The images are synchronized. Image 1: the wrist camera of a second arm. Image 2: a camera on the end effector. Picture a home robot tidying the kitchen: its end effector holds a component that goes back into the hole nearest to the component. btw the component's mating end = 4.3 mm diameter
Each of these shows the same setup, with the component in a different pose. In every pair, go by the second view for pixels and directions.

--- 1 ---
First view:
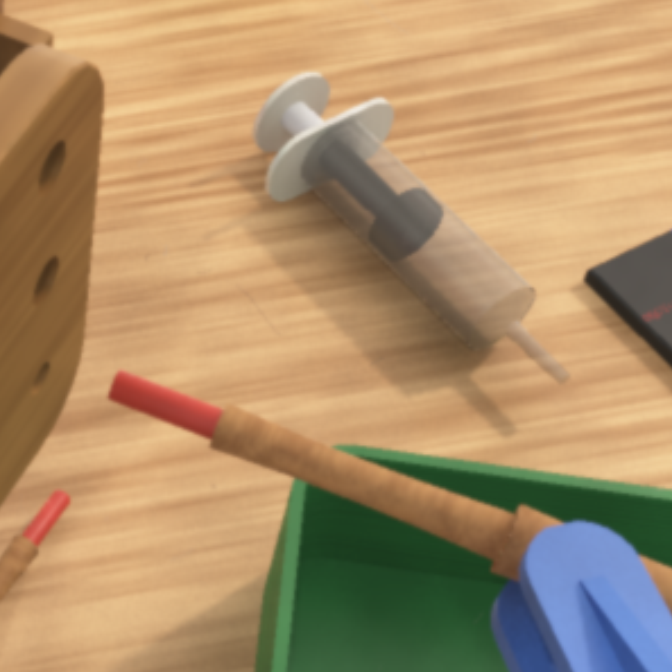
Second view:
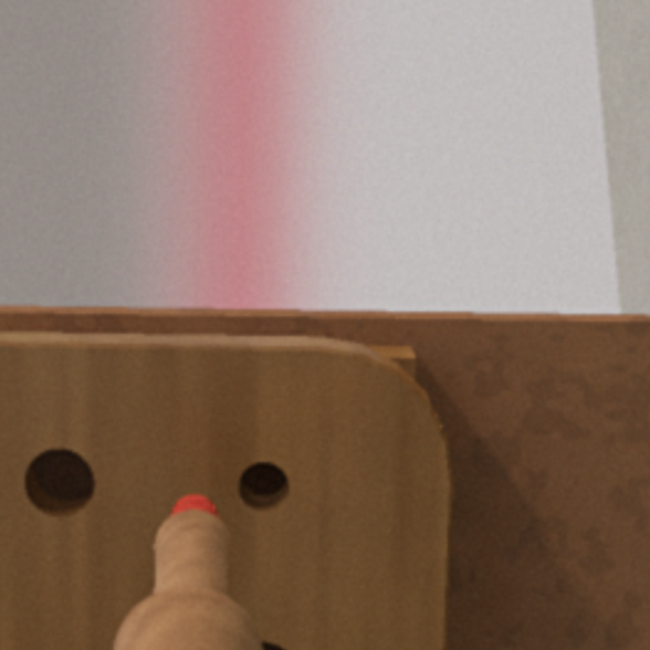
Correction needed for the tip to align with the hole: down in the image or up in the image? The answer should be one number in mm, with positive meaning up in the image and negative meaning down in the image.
0.4
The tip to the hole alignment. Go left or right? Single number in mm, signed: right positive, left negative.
6.0
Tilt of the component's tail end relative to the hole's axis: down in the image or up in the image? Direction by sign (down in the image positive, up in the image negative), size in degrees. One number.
-5

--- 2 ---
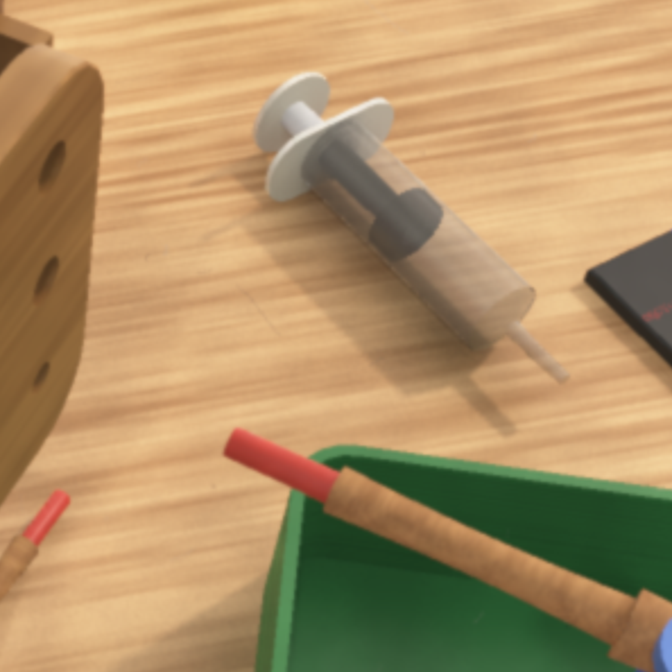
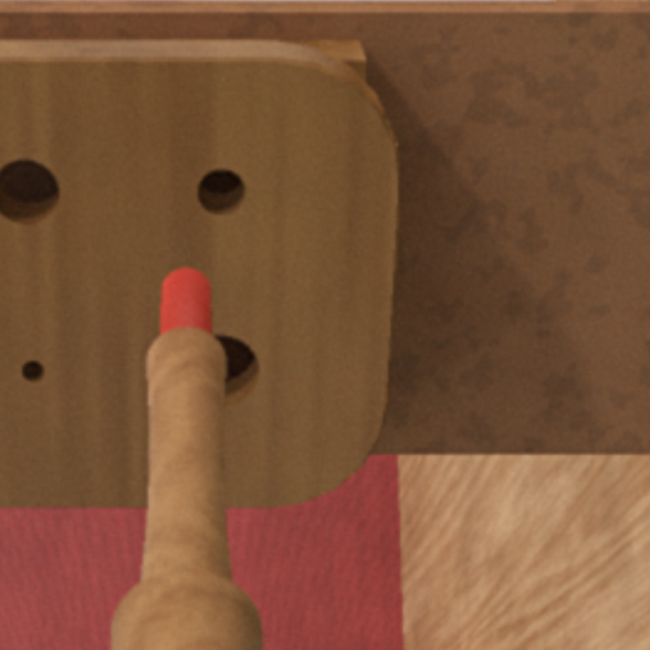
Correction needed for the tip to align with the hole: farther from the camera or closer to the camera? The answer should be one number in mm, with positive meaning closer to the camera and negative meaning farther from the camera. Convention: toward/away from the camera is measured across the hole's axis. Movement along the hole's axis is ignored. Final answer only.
-0.8
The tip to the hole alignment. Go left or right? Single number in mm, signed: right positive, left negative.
3.5
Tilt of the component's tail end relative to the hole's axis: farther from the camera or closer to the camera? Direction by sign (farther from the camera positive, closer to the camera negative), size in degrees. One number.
1
